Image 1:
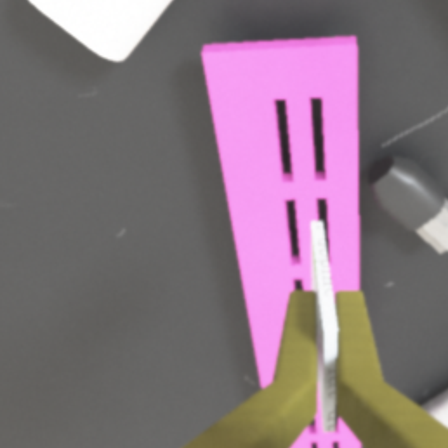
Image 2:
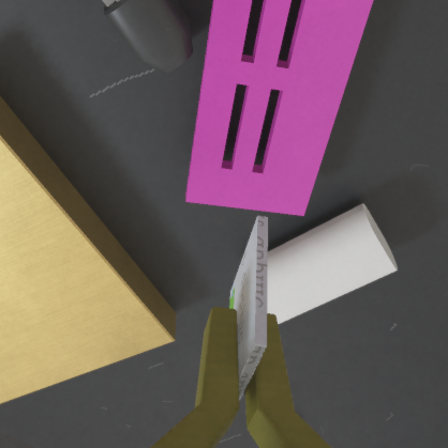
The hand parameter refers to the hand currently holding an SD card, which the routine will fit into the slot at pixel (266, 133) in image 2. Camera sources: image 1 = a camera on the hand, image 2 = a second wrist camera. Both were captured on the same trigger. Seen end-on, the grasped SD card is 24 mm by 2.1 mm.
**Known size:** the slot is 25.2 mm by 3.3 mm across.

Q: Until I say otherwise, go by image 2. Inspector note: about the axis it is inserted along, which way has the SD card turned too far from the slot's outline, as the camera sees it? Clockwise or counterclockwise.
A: clockwise

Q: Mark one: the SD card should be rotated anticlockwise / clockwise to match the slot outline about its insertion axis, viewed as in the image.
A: anticlockwise

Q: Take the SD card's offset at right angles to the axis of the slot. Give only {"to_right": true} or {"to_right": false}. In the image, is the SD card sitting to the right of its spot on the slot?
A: {"to_right": false}

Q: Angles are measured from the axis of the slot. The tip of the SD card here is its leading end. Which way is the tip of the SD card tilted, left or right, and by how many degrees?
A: Right, 5 degrees

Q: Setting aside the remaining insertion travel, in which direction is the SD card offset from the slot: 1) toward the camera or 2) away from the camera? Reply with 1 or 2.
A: 1

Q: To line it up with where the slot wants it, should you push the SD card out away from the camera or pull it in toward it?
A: Push out

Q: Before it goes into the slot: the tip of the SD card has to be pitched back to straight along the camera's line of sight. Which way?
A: Away from the lens

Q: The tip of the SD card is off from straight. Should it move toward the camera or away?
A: away
